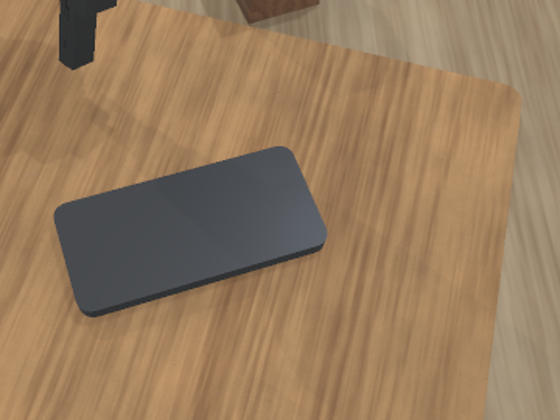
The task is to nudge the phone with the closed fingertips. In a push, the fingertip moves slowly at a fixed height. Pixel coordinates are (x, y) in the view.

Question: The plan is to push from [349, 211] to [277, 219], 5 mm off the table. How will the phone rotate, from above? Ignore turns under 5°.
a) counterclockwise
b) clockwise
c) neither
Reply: c
